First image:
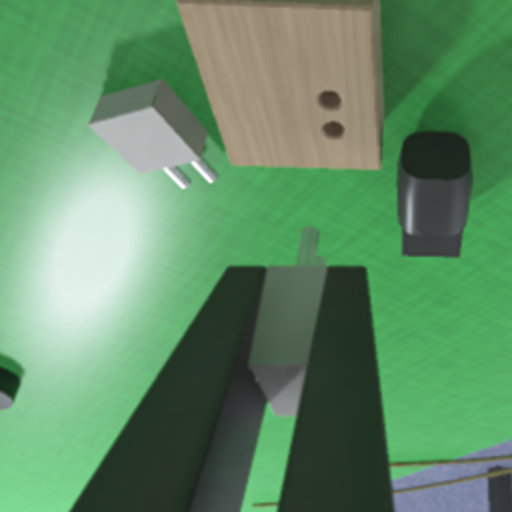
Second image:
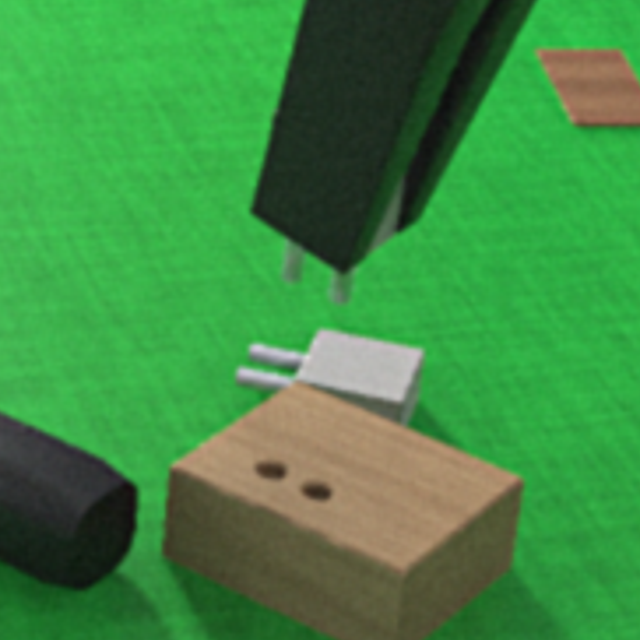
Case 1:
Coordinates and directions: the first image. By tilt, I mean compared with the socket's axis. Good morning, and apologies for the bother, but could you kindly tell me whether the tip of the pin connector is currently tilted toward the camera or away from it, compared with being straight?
Away

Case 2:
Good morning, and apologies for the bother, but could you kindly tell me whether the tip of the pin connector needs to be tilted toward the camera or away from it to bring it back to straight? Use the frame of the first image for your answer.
Toward

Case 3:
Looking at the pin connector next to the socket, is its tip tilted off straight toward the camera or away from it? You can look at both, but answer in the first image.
Its tip is tilted off away from the camera.
